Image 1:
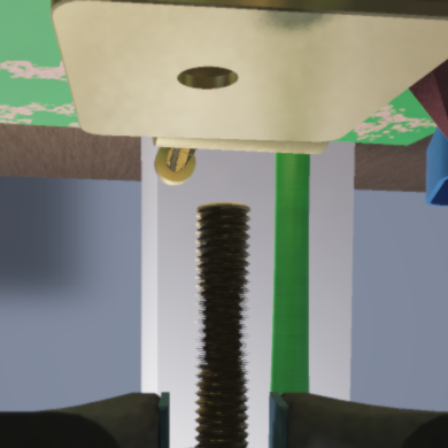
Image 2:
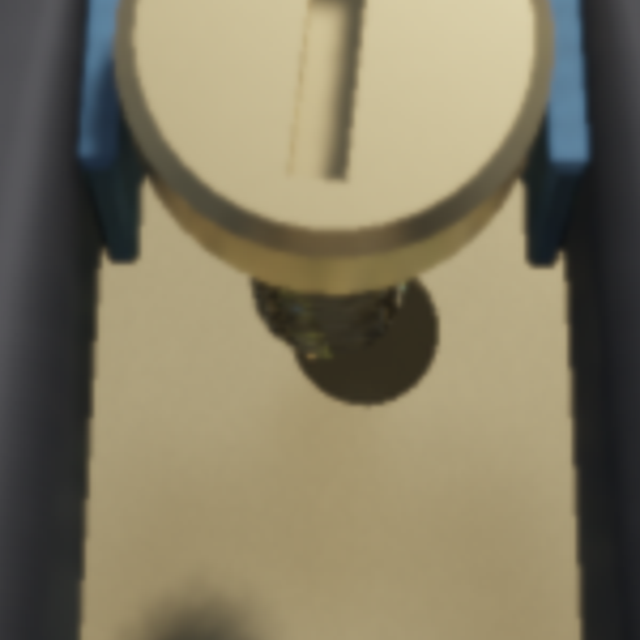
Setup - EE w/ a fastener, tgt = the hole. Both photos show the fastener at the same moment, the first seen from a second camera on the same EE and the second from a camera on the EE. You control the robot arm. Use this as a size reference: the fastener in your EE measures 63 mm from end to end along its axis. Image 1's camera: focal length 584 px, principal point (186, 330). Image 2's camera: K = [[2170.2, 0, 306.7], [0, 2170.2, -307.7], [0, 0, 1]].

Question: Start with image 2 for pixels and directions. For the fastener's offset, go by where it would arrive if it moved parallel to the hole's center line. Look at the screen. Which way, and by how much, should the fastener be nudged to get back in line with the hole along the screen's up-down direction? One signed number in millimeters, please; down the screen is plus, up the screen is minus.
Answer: -3.1 mm
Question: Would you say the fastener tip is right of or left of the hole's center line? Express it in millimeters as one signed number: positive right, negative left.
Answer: -3.4
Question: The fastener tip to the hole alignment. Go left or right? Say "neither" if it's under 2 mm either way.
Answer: right
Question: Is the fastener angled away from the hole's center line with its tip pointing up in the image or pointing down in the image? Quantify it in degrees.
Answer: up, 3.1 degrees
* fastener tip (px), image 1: (223, 207)
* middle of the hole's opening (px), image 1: (207, 78)
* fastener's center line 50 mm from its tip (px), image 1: (221, 440)
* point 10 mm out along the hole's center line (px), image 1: (207, 125)
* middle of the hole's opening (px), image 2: (364, 328)
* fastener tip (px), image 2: (327, 281)
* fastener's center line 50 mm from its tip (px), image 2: (332, 100)
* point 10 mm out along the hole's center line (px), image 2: (366, 300)
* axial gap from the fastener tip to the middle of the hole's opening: 28.2 mm
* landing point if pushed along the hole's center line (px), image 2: (326, 363)
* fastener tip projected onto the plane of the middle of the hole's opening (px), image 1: (224, 72)
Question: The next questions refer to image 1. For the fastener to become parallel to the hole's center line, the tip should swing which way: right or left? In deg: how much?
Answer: left, 0.1 degrees
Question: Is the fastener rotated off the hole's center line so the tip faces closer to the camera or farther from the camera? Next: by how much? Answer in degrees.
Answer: farther, 3.1 degrees
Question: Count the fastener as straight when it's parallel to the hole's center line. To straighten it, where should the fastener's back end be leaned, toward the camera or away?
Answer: It should be leaned away from the camera.
